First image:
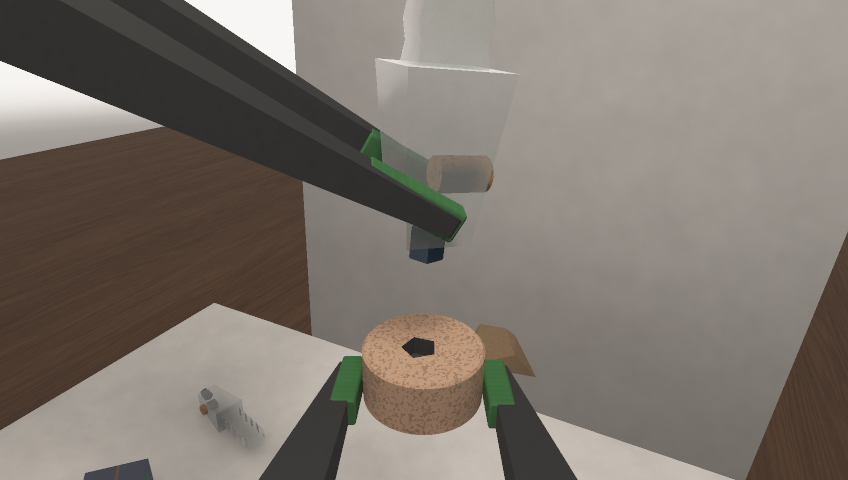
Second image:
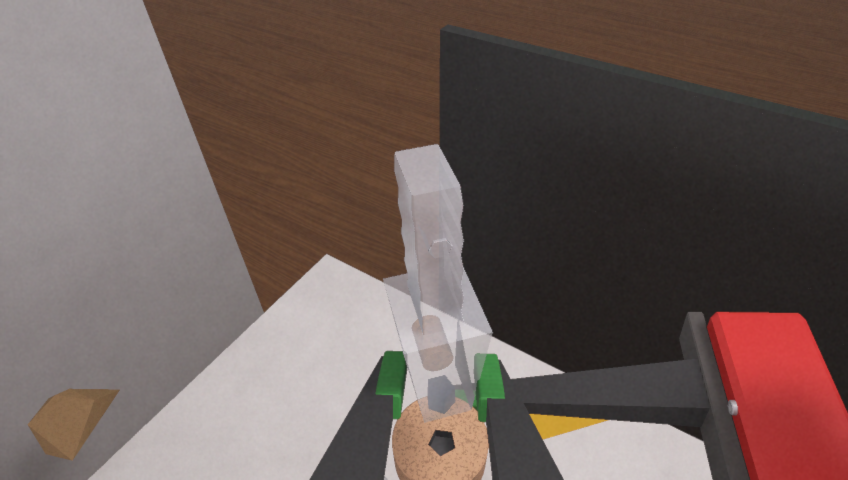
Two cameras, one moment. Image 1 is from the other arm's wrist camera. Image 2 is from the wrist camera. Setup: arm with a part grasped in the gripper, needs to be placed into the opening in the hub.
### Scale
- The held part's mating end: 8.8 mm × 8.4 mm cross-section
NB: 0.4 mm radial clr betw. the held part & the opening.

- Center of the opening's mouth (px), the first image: [419, 347]
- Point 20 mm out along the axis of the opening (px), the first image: [420, 284]
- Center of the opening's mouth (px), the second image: [442, 441]
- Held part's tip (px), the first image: [425, 257]
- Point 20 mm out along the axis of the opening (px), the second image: [442, 416]
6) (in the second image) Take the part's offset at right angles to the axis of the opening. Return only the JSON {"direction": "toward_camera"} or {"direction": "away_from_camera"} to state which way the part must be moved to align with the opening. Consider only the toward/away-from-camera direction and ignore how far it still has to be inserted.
{"direction": "toward_camera"}
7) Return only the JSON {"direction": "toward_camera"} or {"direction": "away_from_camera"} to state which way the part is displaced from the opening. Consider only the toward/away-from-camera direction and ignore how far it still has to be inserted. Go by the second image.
{"direction": "away_from_camera"}
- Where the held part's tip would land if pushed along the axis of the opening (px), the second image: [440, 438]
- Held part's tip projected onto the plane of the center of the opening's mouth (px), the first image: [423, 345]
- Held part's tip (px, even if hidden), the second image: [440, 402]
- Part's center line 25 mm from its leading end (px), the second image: [437, 355]
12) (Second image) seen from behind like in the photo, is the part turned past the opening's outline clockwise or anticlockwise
anticlockwise
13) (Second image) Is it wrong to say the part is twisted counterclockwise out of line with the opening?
No
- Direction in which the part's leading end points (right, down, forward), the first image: [-0.09, 0.93, 0.37]
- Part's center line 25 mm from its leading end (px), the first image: [434, 162]
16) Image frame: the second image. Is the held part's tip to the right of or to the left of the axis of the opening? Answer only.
Left
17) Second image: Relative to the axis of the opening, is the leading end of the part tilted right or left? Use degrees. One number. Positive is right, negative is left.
2
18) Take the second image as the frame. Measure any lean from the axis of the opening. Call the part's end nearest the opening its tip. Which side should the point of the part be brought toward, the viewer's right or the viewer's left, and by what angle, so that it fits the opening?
The viewer's left, 2°
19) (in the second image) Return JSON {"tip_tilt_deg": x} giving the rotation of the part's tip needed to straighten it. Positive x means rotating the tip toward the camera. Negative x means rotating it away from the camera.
{"tip_tilt_deg": -4}
